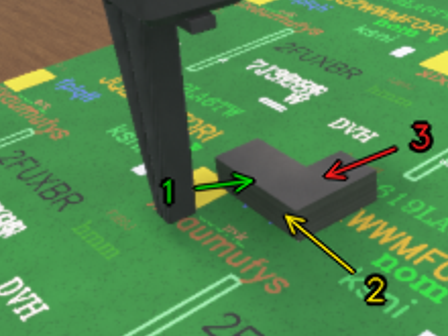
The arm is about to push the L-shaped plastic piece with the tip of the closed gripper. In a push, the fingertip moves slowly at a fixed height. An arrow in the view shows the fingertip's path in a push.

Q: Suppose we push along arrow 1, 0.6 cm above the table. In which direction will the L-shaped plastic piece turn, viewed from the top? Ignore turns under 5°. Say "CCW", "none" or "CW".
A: CW
